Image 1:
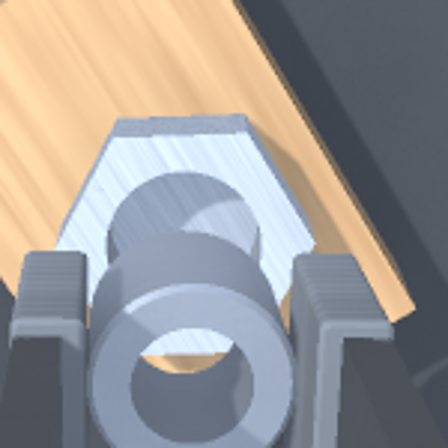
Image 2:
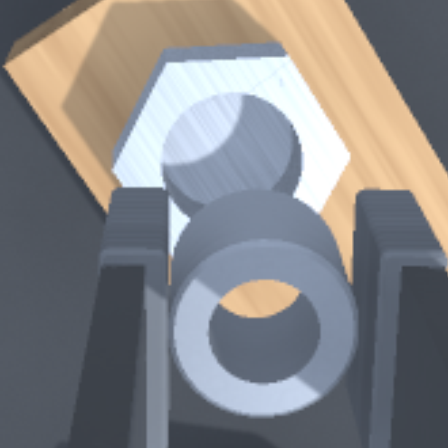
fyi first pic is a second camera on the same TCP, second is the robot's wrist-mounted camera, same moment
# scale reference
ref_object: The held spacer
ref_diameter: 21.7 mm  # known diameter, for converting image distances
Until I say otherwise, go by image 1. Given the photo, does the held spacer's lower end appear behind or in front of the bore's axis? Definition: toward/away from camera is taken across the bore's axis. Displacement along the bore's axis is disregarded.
In front
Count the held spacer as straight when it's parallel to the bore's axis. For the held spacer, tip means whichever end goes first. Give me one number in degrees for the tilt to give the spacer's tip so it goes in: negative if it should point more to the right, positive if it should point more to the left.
-3°
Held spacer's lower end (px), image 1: (183, 322)
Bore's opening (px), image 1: (183, 247)
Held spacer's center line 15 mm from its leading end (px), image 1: (189, 367)
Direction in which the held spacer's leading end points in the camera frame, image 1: [-0.02, -0.36, 0.93]
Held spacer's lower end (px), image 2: (256, 271)
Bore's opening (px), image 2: (232, 163)
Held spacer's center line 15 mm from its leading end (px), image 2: (261, 313)
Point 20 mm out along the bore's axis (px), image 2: (242, 197)
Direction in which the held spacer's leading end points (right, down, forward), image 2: [-0.02, -0.36, 0.93]
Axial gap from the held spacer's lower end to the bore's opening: 42 mm
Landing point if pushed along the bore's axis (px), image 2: (231, 185)
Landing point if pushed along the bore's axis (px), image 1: (184, 223)
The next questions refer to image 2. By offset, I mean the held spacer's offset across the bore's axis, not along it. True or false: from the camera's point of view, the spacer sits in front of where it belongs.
False
